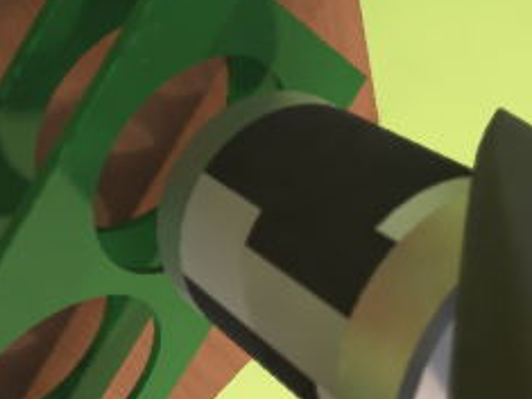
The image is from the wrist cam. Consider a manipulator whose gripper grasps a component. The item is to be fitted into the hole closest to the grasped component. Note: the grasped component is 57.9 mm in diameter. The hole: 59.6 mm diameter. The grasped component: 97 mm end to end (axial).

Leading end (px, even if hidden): (269, 209)
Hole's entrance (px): (200, 170)
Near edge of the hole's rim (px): (129, 119)
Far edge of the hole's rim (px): (253, 208)
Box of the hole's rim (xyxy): [93, 54, 288, 274]
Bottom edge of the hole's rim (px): (125, 270)
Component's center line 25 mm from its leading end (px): (329, 248)
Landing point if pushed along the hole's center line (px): (214, 170)
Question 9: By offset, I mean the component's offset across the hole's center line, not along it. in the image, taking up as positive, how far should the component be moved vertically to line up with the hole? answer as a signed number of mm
-2.1 mm
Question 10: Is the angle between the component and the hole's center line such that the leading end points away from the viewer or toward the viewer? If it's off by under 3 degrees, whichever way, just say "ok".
Away
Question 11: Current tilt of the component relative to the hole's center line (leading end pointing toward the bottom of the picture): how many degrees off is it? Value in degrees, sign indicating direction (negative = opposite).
2
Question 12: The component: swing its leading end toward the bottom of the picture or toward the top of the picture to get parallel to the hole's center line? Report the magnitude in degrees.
2 degrees up
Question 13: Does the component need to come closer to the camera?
Yes.
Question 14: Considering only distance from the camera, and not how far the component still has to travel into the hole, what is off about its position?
It is too far from the camera
